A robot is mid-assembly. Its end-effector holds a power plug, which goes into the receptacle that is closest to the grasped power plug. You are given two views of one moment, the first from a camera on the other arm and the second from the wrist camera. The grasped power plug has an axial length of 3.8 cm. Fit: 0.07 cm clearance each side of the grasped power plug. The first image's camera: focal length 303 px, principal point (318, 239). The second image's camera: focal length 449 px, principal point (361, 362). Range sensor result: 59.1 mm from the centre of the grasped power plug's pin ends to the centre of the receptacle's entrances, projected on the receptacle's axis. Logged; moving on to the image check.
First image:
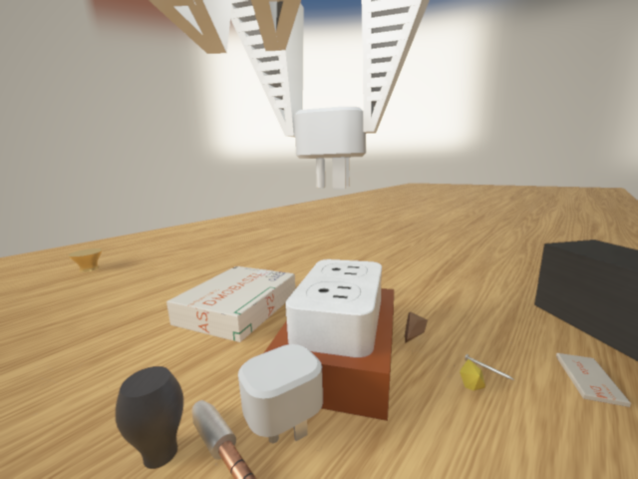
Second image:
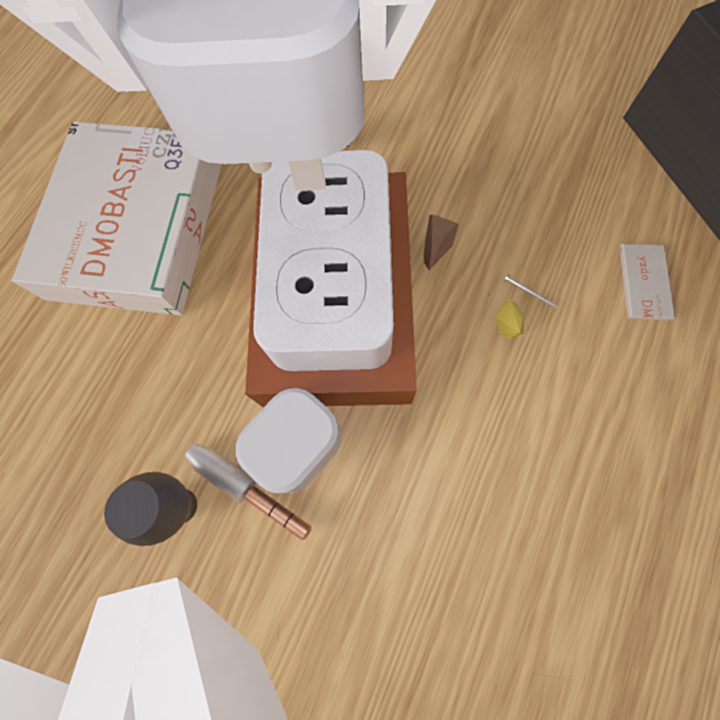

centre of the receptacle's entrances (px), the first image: (333, 291)
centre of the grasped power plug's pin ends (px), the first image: (331, 187)
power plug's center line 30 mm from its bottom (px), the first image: (330, 127)
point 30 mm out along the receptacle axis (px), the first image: (332, 241)
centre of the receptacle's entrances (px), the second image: (321, 284)
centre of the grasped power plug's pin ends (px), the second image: (288, 164)
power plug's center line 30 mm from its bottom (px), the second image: (250, 28)
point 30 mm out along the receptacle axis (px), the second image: (307, 237)
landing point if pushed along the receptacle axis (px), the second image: (322, 284)
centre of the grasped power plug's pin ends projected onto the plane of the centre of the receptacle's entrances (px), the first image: (334, 291)
